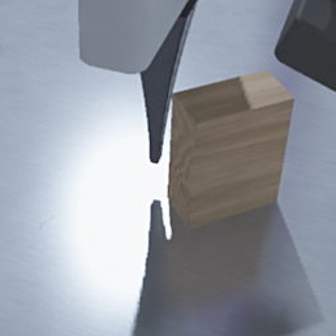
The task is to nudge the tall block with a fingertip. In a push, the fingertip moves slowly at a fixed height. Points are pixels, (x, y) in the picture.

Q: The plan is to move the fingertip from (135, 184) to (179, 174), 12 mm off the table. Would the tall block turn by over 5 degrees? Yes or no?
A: Yes
